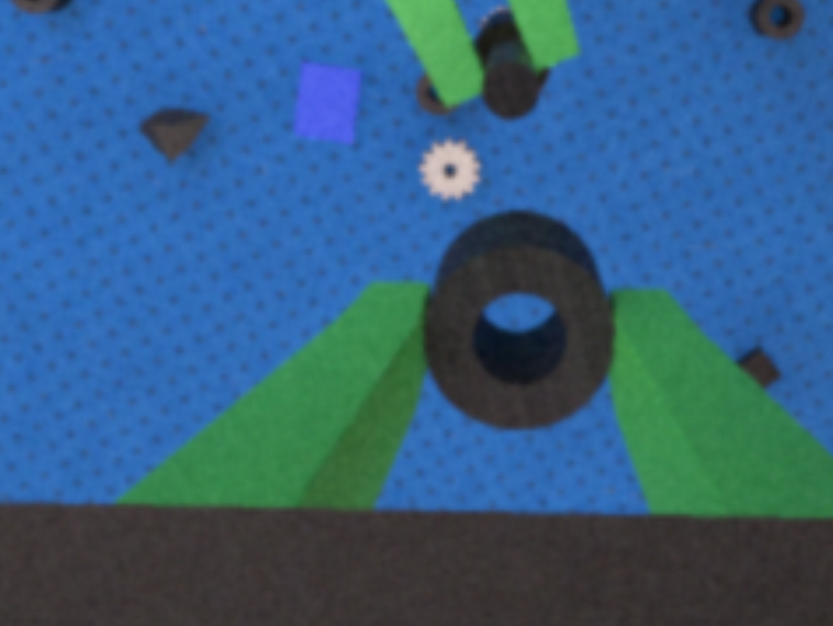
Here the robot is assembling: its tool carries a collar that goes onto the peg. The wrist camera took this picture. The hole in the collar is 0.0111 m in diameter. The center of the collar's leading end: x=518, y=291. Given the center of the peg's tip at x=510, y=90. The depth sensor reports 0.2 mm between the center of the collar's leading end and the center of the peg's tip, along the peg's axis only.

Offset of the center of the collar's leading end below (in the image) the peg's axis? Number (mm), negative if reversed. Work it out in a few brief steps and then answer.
Leading end at x=518, y=291, peg at x=510, y=90
Gap along the axis ≈ 0.2 mm
Pushed straight on, it lands at x=518, y=290
Its miss has a component of 200.3 px toward the bottom of the picture
Scale that way ≈ 7.42 px/mm
Offset = 200.3 / 7.42 = 27.0 mm
Final answer: +27.0
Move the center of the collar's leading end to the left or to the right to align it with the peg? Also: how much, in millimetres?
0.7 mm left
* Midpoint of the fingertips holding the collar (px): x=519, y=325
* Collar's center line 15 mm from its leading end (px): x=519, y=326
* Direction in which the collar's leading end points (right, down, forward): [-0.06, -0.19, 0.98]
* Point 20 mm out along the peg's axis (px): x=511, y=108
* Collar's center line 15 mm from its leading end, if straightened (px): x=519, y=326
